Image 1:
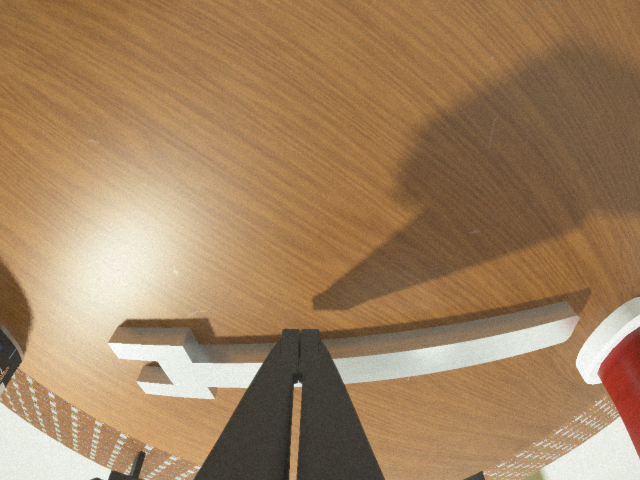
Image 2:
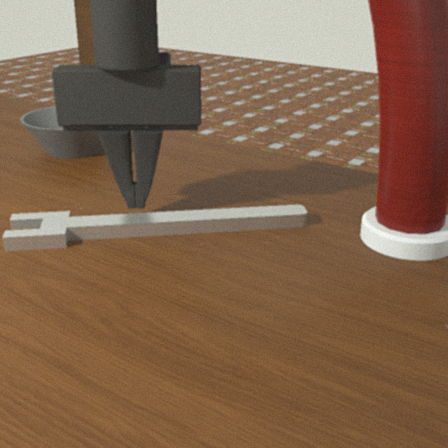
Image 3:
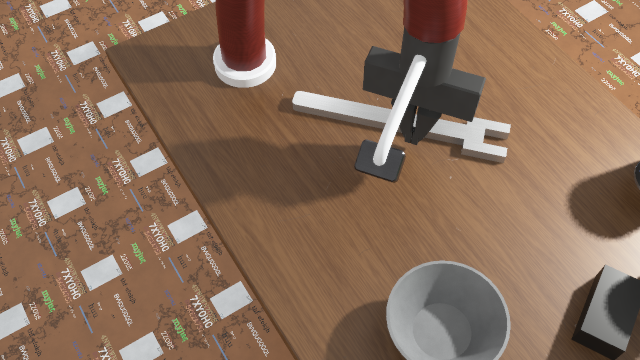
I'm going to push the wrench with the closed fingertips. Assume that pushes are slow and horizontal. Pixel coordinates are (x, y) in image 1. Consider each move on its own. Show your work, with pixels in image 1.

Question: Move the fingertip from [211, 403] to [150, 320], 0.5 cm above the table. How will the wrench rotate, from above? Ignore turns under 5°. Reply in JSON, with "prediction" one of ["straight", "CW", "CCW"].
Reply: Center of mass: [328, 362]
Looking along the push, its line passes 9.5 cm left of the center of mass.
Pushing on the left turns it clockwise.
Answer: {"prediction": "CW"}

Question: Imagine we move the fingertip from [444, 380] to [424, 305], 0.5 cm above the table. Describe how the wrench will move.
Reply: Center of mass: [328, 362]
Looking along the push, its line passes 6.0 cm right of the center of mass.
Pushing on the right turns it counterclockwise.
Answer: It slides, and turns counterclockwise by about 20° (seen from above).

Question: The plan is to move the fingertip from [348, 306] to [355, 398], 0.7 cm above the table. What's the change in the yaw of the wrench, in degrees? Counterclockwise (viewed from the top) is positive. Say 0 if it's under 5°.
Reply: Center of mass: [328, 362]
Looking along the push, its line passes 1.4 cm left of the center of mass.
Pushing on the left turns it clockwise.
Answer: -21

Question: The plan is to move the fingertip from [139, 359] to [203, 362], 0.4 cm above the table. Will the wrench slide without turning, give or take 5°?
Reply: Center of mass: [328, 362]
The line of the push goes through the center of mass.
That leaves almost no lever to turn it.
Answer: Yes

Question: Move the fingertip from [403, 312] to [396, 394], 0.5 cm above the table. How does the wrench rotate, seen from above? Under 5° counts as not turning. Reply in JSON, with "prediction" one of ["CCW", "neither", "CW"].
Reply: Center of mass: [328, 362]
Looking along the push, its line passes 4.2 cm left of the center of mass.
Pushing on the left turns it clockwise.
Answer: {"prediction": "CW"}
